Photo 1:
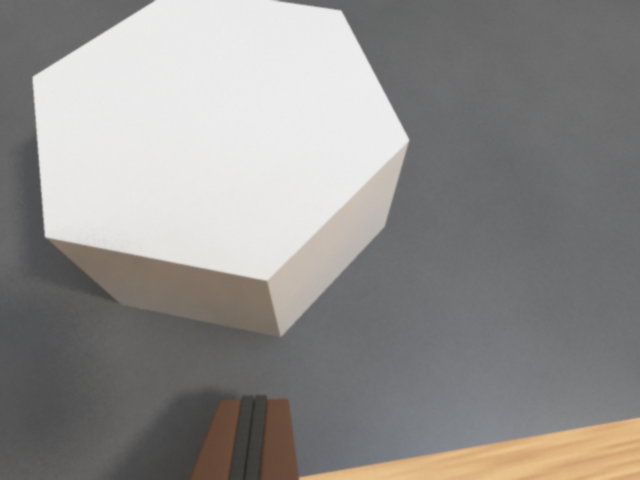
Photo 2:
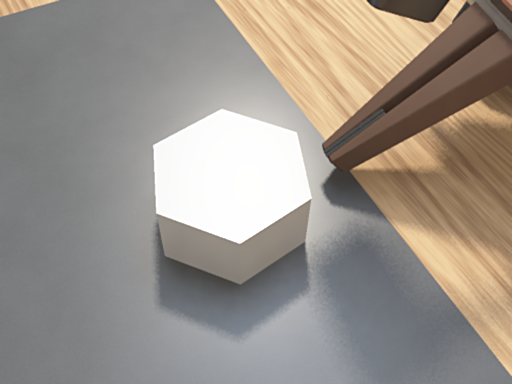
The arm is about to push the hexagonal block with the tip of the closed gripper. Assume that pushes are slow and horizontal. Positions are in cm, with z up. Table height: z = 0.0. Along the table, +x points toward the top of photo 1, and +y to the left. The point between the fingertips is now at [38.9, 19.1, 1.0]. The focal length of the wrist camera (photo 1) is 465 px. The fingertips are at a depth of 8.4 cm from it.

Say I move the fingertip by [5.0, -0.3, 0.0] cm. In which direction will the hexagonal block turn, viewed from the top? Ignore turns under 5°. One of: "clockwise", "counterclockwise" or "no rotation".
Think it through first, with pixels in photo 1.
The push goes from [257, 423] to [283, 189].
In photo 1, it goes mostly up.
The center of mass is at [228, 160]. Projected to the push's height, it's at [233, 176].
The push's line passes right of the center of mass.
Pushing up, right of the center of mass, turns it counterclockwise.
Answer: counterclockwise
